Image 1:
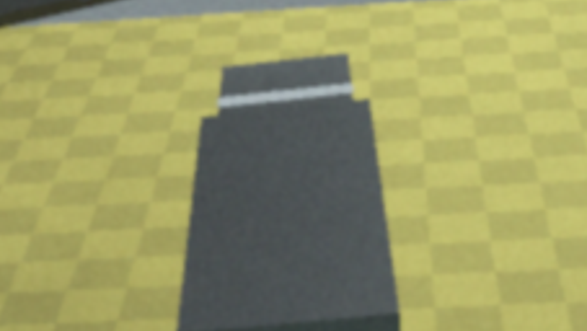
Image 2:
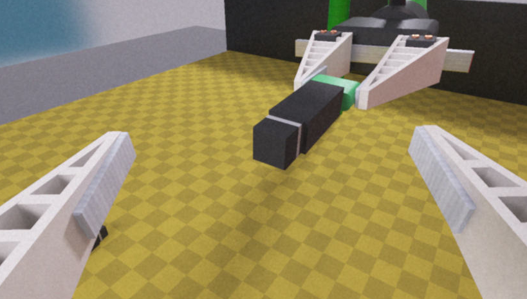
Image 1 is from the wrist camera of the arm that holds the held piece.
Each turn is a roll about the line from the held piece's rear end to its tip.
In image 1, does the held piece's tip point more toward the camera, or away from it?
away
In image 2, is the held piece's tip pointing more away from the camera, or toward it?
toward
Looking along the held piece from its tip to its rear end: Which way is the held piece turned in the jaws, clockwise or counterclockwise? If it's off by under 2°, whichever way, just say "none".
clockwise
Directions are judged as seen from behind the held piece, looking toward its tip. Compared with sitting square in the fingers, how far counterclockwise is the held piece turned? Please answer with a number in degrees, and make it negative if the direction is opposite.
5.0
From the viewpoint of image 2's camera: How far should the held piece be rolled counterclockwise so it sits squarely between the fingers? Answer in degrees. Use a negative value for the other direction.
5.0
